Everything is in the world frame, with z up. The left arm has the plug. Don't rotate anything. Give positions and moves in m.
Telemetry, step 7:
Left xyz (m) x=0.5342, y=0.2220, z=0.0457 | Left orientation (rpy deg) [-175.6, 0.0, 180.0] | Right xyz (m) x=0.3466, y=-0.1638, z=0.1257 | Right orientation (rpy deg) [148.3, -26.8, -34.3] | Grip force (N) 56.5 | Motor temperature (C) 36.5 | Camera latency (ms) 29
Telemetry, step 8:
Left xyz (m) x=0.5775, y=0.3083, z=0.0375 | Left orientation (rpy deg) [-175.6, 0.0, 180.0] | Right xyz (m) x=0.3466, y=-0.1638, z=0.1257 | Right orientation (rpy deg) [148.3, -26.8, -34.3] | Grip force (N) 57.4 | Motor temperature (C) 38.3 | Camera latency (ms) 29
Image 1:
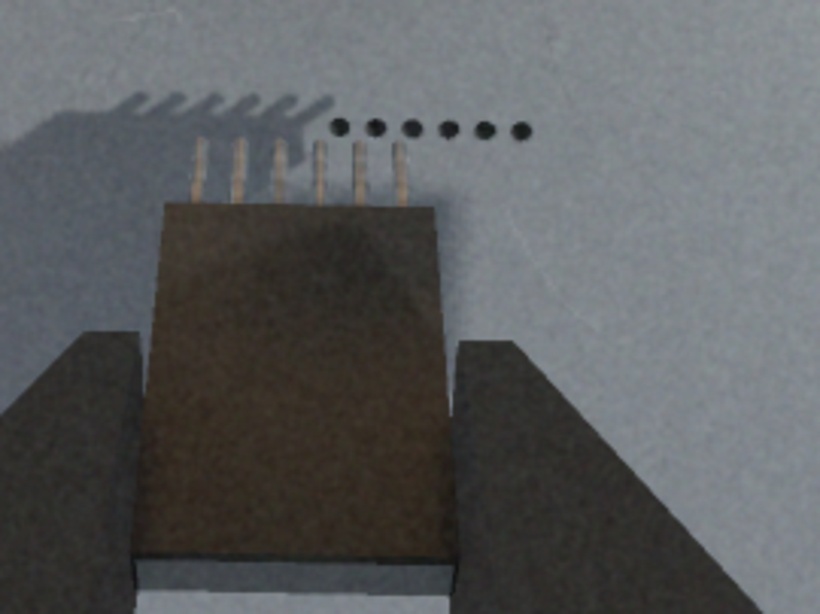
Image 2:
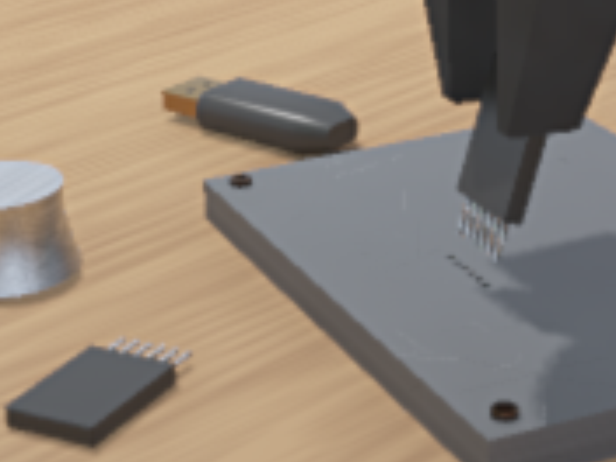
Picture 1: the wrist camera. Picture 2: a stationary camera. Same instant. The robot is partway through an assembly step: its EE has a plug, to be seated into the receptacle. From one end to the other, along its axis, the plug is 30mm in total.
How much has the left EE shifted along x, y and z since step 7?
x=0.0433, y=0.0863, z=-0.0082

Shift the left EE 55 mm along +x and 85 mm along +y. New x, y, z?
x=0.6325, y=0.3933, z=0.0375

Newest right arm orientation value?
[148.3, -26.8, -34.3]
